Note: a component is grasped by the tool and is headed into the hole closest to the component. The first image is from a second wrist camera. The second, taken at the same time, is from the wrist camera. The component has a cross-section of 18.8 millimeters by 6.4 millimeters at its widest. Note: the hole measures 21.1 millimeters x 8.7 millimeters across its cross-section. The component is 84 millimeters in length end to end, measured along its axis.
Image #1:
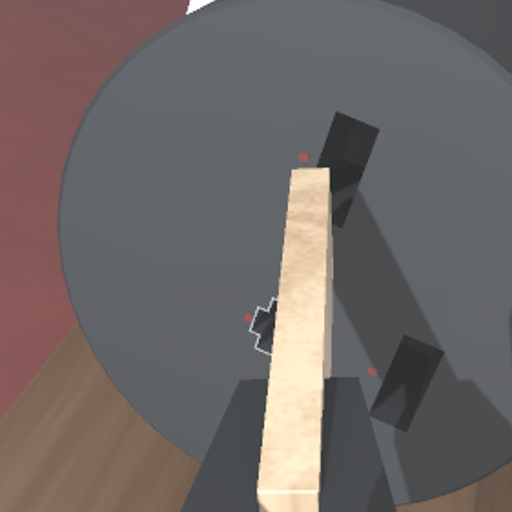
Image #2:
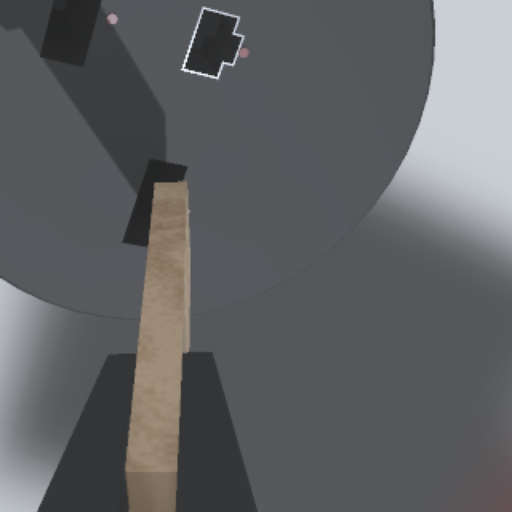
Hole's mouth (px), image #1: [339, 171]
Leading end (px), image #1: [313, 217]
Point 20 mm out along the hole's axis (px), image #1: [311, 208]
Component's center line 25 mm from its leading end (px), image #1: [309, 288]
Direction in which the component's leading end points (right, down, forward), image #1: [0.04, -0.52, 0.85]
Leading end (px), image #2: [173, 224]
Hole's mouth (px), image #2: [154, 205]
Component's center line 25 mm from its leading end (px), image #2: [169, 287]
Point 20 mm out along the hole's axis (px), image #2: [173, 254]
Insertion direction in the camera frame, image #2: [-0.19, -0.58, 0.79]
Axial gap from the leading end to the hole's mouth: 15 mm
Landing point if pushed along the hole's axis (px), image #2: [159, 189]
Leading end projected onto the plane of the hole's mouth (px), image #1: [333, 189]
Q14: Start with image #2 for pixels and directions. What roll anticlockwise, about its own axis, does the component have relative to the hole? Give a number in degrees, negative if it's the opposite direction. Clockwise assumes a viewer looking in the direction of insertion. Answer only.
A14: 21
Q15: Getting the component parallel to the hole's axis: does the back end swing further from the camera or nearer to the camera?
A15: Further
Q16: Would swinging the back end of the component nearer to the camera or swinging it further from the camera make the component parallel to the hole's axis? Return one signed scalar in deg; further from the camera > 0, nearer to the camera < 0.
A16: 9
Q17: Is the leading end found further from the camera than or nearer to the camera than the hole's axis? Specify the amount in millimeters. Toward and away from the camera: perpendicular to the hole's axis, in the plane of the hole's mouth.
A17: Nearer, 3 mm
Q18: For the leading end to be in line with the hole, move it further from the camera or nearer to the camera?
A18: Further
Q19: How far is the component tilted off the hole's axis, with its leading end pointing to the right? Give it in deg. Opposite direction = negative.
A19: 11
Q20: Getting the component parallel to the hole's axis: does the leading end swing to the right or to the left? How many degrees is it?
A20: Left, 11°
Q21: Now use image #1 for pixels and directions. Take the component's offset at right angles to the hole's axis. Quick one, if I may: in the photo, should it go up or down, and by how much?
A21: Up, 4 mm
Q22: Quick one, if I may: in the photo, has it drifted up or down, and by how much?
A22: Down, 4 mm
